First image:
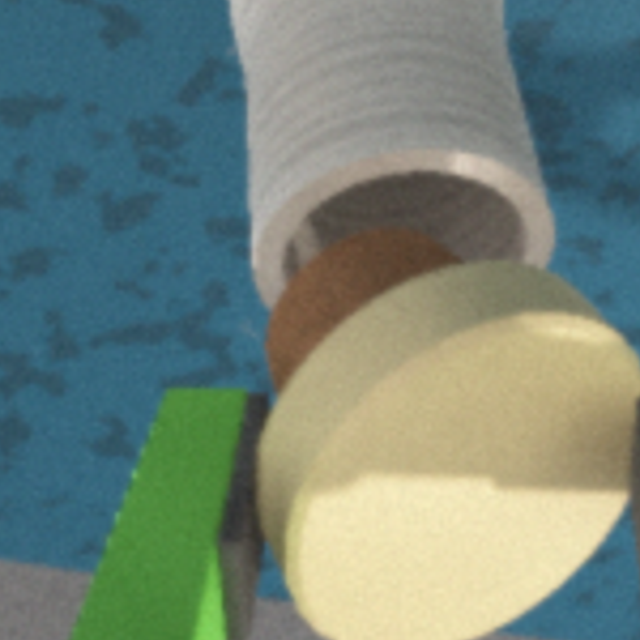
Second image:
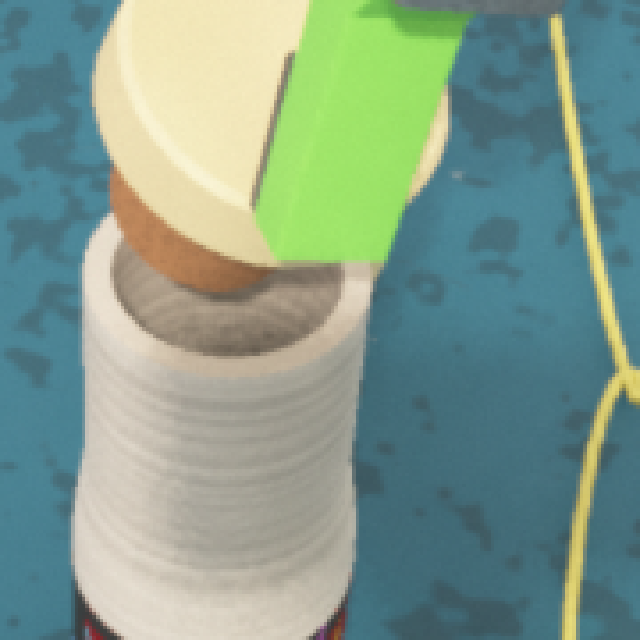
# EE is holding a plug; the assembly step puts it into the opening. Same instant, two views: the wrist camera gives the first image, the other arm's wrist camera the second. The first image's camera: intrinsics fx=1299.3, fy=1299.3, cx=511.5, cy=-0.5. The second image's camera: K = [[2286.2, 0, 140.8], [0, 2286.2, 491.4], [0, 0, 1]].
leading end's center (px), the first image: (365, 318)
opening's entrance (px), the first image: (406, 257)
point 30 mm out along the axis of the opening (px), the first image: (441, 489)
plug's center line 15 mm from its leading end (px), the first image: (420, 400)
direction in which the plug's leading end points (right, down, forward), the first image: [-0.48, -0.37, 0.80]
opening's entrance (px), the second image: (227, 272)
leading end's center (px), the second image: (201, 205)
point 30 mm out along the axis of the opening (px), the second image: (237, 82)
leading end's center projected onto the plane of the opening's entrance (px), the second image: (200, 244)
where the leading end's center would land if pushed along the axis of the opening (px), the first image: (360, 273)

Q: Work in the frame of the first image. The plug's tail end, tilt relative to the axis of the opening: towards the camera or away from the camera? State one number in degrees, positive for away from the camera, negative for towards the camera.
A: -13

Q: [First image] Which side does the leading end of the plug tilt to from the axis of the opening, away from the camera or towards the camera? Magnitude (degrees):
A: 13° away

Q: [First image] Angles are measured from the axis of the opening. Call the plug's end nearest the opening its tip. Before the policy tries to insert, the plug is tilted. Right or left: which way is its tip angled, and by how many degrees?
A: Left, 19 degrees

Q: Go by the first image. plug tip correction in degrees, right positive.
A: 19

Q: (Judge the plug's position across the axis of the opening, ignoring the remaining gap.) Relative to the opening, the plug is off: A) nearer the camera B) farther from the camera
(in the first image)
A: B

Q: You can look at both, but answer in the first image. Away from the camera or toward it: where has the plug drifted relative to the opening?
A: Away from it
